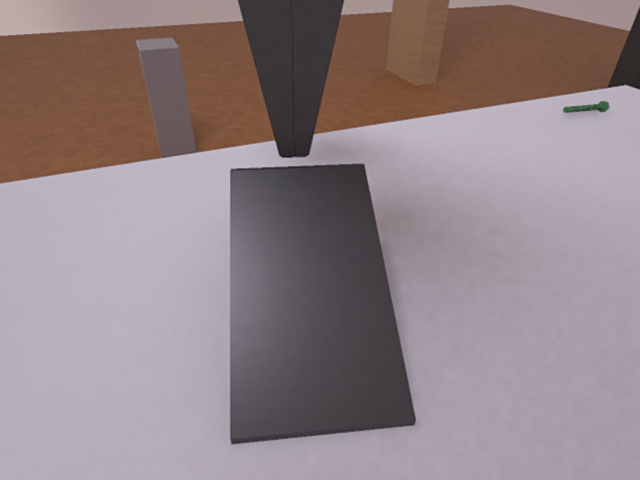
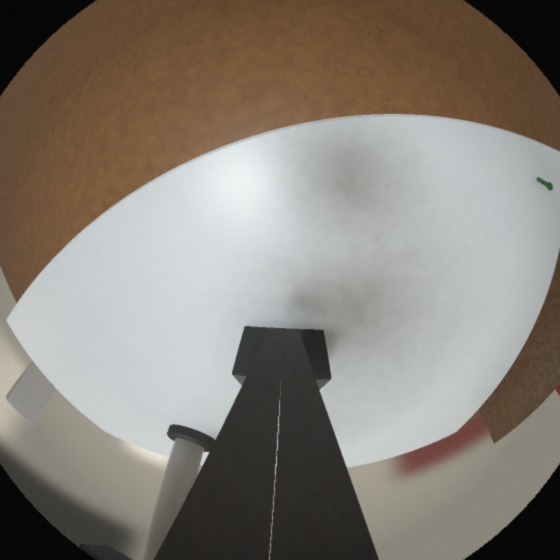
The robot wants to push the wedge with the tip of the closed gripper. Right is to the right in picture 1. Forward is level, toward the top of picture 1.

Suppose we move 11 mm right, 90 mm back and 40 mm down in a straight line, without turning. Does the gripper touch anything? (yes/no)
yes
